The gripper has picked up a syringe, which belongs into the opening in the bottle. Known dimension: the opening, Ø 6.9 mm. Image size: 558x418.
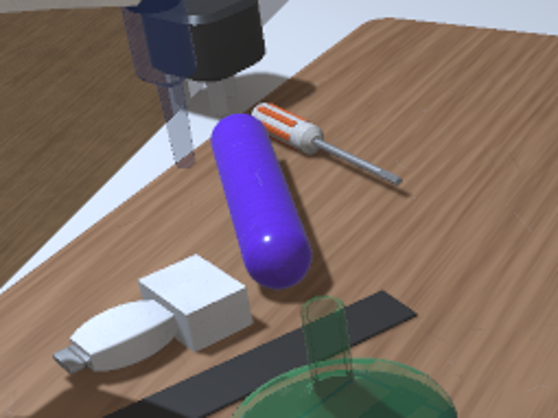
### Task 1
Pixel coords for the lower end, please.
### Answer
[185, 163]
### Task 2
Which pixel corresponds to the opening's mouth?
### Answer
[322, 306]
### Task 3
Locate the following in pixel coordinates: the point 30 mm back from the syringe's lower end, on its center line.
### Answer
[160, 40]
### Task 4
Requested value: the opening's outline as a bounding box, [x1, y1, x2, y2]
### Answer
[306, 298, 337, 315]
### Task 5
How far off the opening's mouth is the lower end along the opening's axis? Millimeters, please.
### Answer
29.4 mm
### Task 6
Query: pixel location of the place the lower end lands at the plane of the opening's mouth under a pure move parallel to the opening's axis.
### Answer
[208, 277]
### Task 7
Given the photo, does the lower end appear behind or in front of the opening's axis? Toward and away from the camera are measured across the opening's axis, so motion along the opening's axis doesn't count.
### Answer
Behind
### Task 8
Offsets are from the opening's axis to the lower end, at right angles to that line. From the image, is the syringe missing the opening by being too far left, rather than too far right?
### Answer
Yes
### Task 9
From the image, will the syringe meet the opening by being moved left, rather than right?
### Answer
No
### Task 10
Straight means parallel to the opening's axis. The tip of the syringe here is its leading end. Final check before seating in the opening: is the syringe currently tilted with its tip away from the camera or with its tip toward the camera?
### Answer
It is tilted with its tip 8° away from the camera.
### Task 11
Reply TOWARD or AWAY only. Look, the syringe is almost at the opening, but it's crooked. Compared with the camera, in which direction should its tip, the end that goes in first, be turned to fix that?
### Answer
TOWARD
